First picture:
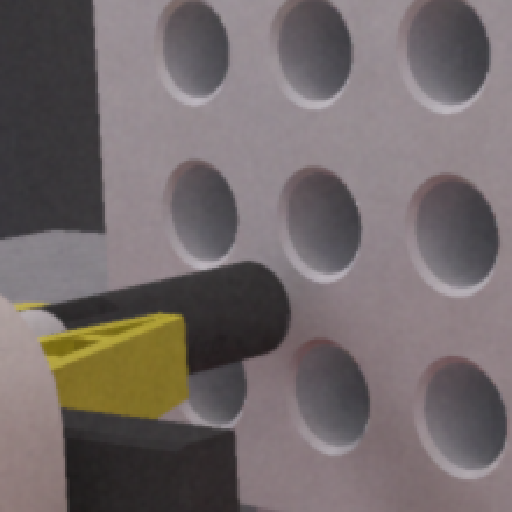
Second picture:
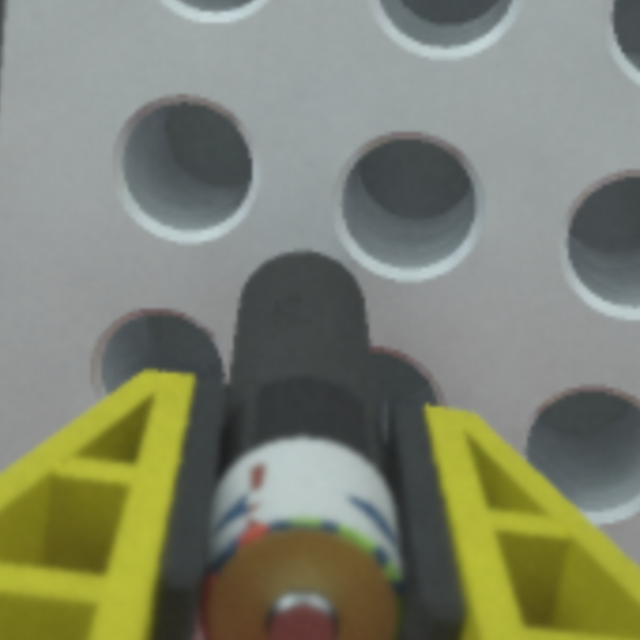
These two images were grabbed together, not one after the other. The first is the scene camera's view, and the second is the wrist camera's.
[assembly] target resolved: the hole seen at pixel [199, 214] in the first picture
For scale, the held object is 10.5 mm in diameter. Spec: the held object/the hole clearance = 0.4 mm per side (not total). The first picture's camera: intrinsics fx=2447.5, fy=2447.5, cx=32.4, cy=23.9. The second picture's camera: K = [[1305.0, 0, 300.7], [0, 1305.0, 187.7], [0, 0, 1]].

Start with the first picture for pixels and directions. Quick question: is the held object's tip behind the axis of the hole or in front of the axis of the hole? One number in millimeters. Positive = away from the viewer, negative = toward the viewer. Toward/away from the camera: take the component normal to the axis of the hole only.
-10

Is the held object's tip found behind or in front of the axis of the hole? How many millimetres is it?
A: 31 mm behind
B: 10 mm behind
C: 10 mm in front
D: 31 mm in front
C

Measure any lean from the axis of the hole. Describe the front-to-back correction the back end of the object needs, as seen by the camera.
Leaning away from the camera
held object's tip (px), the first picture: (254, 307)
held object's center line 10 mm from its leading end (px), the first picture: (197, 321)
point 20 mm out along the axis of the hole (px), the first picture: (66, 235)
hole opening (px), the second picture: (185, 169)
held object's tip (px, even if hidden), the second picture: (301, 309)
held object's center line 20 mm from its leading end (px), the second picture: (302, 412)
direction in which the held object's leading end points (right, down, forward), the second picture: [0.00, -0.26, 0.97]
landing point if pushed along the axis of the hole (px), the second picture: (306, 297)
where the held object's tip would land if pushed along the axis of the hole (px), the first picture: (275, 303)

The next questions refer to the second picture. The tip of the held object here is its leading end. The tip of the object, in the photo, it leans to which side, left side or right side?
left

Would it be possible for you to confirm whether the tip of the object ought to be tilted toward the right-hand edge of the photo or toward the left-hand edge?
It ought to be tilted toward the right-hand edge.
